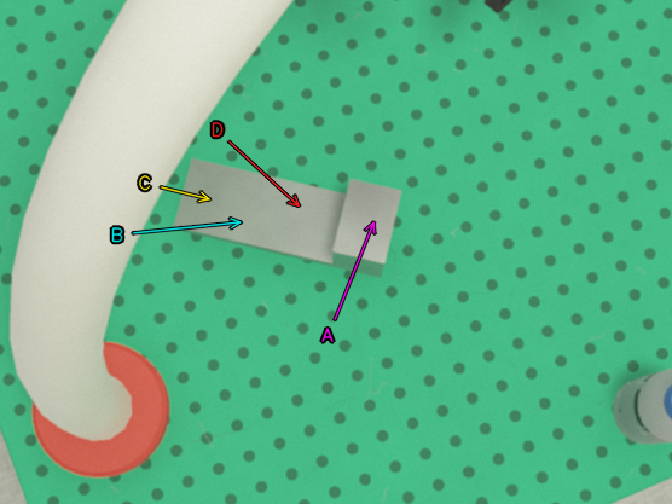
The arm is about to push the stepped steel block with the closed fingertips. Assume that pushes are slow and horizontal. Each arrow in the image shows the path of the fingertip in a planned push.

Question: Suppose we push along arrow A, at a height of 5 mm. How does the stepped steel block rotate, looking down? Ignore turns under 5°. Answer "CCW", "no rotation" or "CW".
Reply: CCW
